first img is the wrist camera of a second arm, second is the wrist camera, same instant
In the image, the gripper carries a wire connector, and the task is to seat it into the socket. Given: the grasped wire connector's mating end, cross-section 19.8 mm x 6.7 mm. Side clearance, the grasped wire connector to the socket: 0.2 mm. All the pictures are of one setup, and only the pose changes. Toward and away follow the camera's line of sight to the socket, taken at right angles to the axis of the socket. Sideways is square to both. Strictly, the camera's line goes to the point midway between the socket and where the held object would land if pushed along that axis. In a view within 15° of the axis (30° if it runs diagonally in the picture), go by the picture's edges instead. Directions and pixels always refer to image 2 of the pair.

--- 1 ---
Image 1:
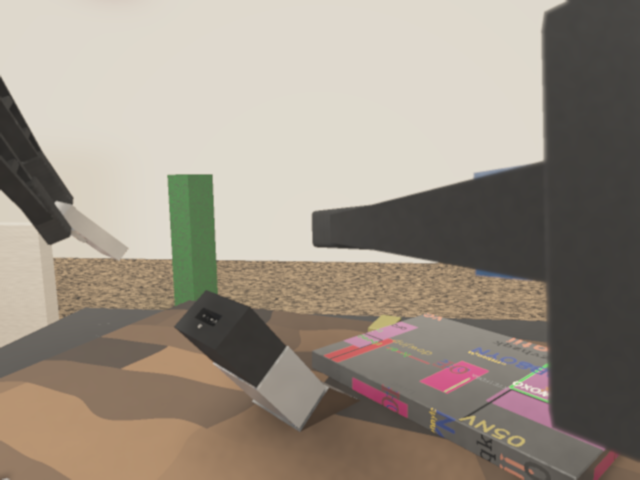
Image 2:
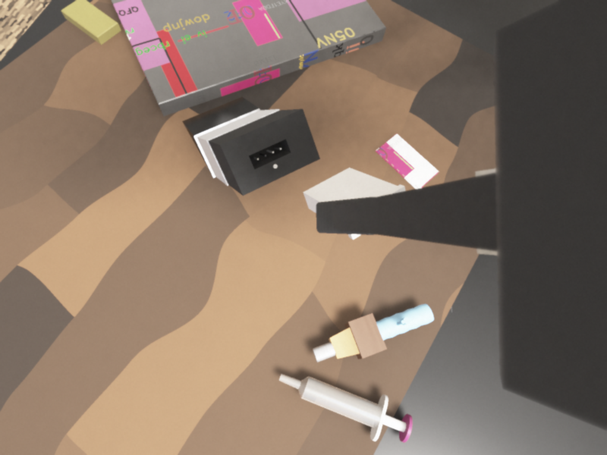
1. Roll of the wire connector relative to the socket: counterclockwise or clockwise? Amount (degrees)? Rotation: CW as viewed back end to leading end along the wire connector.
counterclockwise, 1 deg
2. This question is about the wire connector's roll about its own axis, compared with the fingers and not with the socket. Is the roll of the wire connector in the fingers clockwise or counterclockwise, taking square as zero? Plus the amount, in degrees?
counterclockwise, 28 deg
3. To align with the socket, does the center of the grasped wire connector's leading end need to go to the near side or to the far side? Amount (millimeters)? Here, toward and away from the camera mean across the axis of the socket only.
near side, 5.5 mm
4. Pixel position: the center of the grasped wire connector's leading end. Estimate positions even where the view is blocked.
(328, 187)
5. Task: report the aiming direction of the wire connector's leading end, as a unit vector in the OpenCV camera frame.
[-0.46, -0.34, 0.82]

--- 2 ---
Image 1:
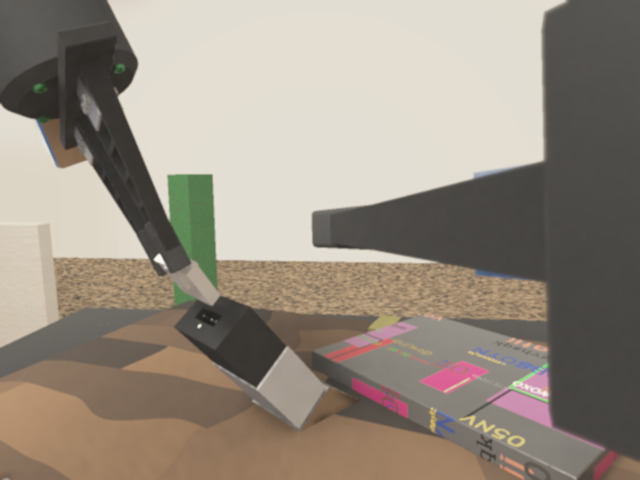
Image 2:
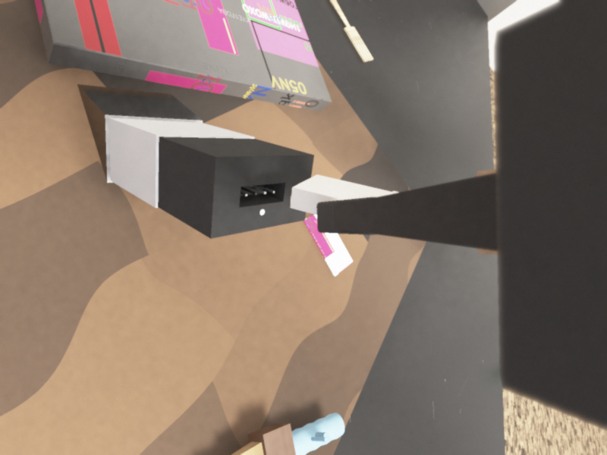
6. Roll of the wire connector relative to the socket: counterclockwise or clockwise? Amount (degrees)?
counterclockwise, 4 deg
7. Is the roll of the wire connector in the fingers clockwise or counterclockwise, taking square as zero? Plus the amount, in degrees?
counterclockwise, 3 deg
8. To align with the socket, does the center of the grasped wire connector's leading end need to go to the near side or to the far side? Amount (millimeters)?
near side, 2.6 mm
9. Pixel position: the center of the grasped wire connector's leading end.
(303, 190)
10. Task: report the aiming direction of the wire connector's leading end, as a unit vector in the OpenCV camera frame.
[-0.91, -0.26, 0.33]

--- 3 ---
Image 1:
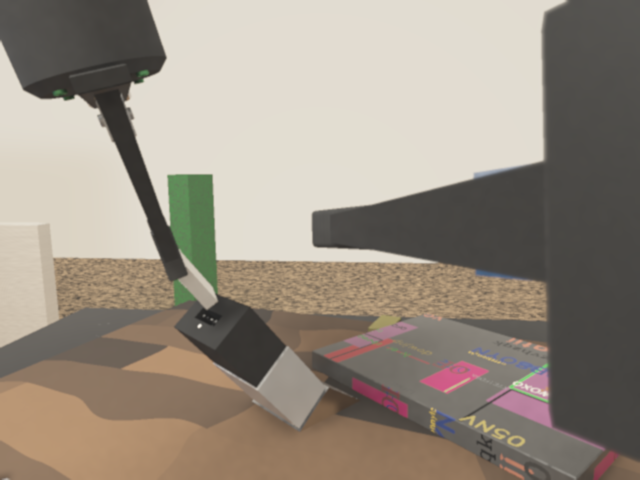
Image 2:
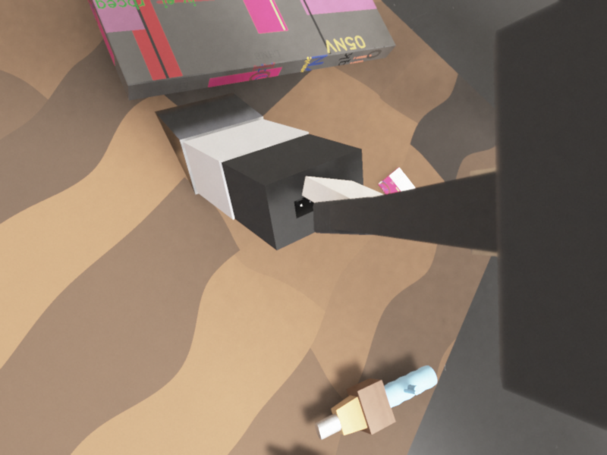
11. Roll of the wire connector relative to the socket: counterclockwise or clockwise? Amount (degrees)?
clockwise, 22 deg
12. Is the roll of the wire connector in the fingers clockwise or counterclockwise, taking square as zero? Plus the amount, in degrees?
clockwise, 4 deg
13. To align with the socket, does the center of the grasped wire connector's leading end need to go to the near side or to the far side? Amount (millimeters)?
far side, 4.1 mm
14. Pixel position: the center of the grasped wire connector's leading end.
(327, 187)
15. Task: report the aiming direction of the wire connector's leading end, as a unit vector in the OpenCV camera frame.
[-0.46, -0.34, 0.82]

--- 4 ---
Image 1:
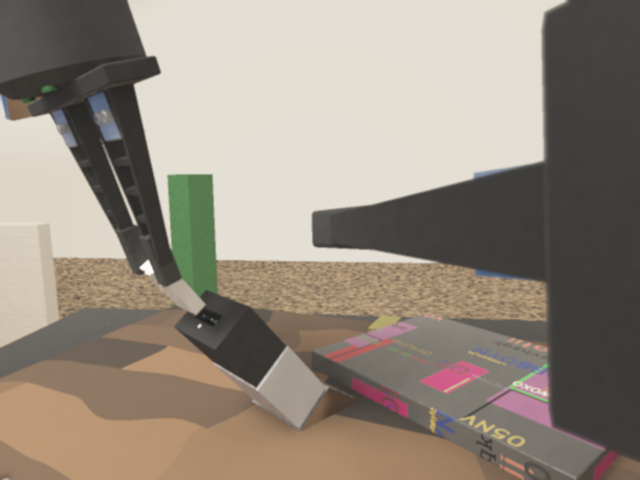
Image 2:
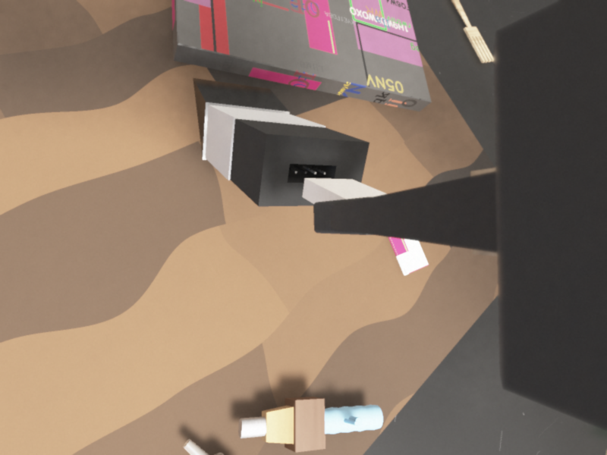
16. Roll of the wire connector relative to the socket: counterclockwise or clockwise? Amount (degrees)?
0 deg
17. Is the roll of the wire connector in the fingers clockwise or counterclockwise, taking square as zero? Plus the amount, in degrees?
0 deg
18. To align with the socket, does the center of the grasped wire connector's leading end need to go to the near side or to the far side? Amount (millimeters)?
near side, 0.9 mm
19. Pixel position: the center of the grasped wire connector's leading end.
(327, 187)
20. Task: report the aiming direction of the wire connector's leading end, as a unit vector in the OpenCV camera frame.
[-0.46, -0.34, 0.82]

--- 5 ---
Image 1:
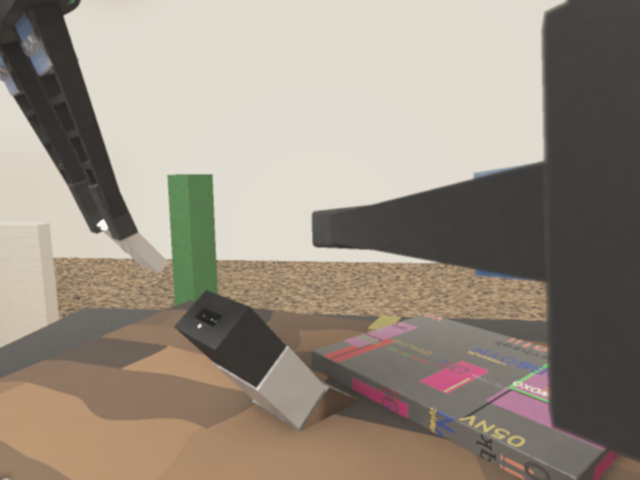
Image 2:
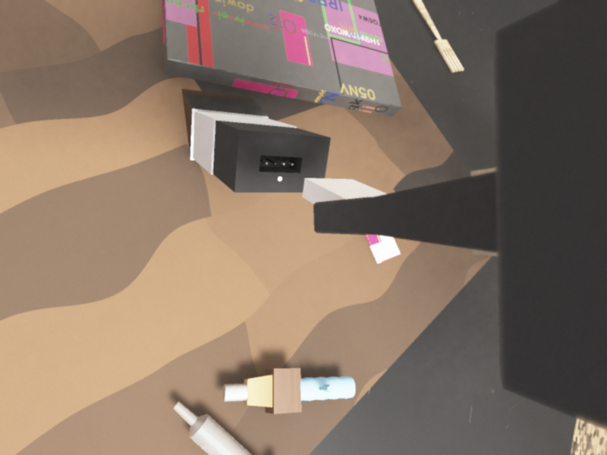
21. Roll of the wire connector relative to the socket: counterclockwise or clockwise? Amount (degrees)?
0 deg
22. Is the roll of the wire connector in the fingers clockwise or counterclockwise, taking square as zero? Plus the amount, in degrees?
0 deg
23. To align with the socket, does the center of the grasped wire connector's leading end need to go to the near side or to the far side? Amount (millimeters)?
0.0 mm
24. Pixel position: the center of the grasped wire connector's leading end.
(327, 187)
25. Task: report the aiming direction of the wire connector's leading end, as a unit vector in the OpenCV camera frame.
[-0.46, -0.34, 0.82]

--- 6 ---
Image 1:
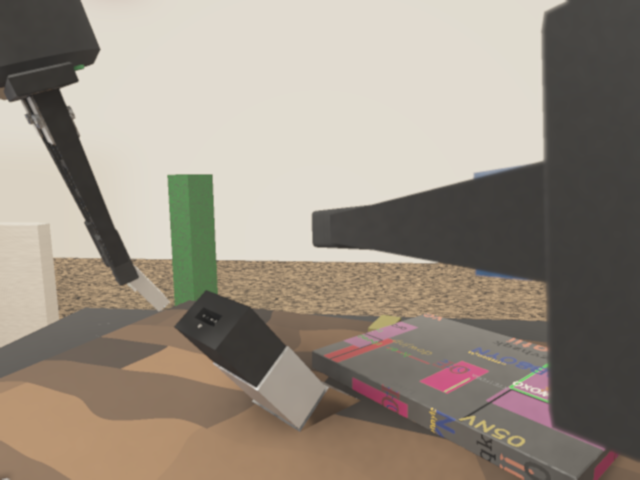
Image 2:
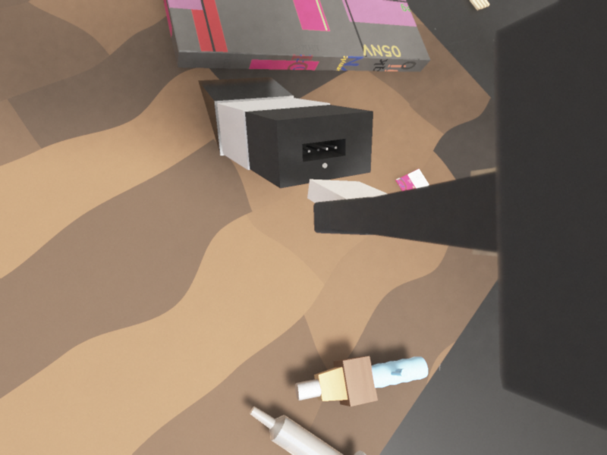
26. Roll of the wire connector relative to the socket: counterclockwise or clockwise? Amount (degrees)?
clockwise, 10 deg
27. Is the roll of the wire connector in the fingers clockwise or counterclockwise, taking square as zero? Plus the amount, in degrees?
0 deg
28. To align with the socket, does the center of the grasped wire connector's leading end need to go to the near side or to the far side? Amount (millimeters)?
far side, 3.7 mm
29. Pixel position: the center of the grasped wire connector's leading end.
(333, 189)
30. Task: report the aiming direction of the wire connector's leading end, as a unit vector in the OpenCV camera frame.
[-0.38, -0.32, 0.87]
